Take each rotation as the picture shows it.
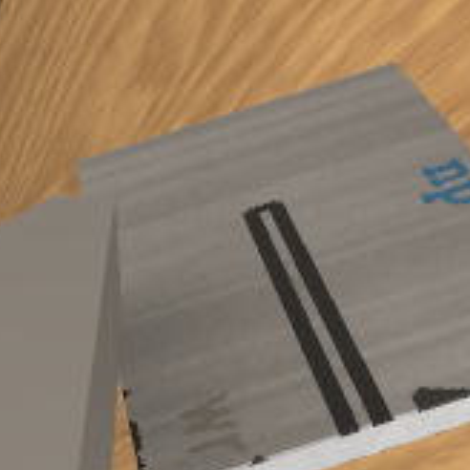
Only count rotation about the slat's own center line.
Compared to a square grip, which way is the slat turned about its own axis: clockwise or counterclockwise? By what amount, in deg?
counterclockwise, 13.4 degrees
